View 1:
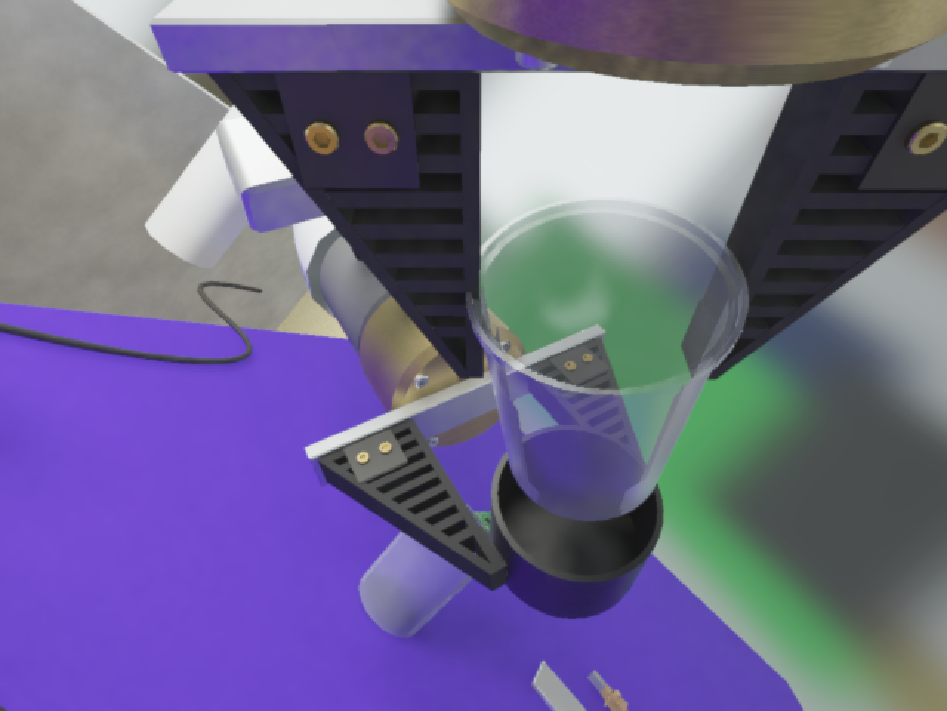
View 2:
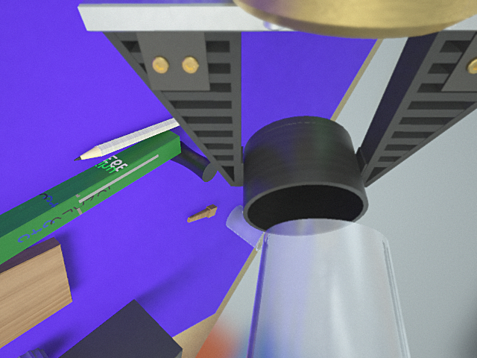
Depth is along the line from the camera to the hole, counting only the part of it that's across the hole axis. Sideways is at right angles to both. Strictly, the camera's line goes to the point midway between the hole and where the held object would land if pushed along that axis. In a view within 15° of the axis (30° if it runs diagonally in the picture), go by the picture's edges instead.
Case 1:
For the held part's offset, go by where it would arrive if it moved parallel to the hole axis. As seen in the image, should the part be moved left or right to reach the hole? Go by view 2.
Left

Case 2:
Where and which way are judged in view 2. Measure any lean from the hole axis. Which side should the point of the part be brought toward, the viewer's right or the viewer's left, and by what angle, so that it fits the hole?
The viewer's left, 7°

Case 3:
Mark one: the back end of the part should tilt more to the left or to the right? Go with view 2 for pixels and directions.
right

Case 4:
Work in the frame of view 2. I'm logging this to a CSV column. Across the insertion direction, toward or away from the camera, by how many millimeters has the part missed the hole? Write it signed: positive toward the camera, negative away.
4

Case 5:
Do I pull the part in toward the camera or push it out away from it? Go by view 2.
Push it out away from the camera, 4 mm.

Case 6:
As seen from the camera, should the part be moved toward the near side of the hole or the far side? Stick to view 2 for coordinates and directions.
far
